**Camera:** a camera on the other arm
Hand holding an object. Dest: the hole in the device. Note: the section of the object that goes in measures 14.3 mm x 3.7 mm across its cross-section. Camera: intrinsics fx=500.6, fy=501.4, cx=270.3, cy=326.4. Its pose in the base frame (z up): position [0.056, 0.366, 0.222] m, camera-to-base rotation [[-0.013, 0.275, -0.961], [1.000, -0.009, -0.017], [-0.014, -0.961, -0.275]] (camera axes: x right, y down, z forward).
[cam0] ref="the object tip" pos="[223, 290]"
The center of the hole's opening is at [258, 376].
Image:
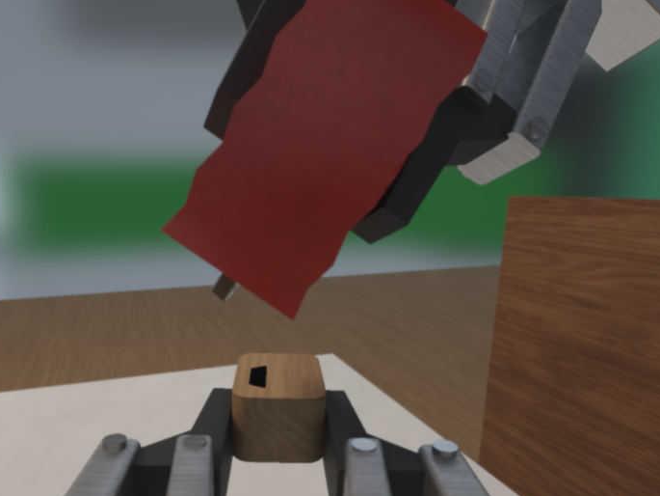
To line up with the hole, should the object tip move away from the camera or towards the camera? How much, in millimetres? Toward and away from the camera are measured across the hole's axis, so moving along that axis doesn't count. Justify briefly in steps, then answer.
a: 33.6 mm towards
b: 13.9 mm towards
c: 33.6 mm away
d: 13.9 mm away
Tip at [223, 290], hole at [258, 376]
Gap along the axis ≈ 24.1 mm
Pushed straight in, it lands at [224, 400]
Its miss has a component of 23.7 px towards the camera
Scale that way ≈ 1.7 px/mm
Offset = 23.7 / 1.7 = 13.9 mm
So: d

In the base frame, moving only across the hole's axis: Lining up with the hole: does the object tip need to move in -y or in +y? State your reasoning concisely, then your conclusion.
Move right ≈ 7.7 mm, along [-0.07, 1.00, -0.03]
Move away from the camera ≈ 14.0 mm, along [-1.00, -0.07, 0.00]
y: 7.7 × 1.0 + 14.0 × -0.07 = 6.7 mm
So: +y

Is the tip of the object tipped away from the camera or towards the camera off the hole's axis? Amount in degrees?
4 degrees away

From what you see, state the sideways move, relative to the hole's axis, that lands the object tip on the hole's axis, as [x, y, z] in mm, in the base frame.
[-14.5, 6.7, -0.2]

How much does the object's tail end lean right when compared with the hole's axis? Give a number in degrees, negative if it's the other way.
33

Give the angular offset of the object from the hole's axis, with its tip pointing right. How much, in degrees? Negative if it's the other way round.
-33

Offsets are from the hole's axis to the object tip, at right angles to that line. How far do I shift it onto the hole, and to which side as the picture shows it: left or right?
7.7 mm to the right

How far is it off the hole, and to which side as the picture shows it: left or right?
7.7 mm to the left

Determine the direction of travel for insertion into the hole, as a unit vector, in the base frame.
[0.00, -0.03, -1.00]

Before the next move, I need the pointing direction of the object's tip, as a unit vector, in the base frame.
[-0.01, -0.57, -0.82]

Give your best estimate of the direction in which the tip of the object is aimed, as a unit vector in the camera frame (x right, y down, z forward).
[-0.56, 0.79, 0.25]
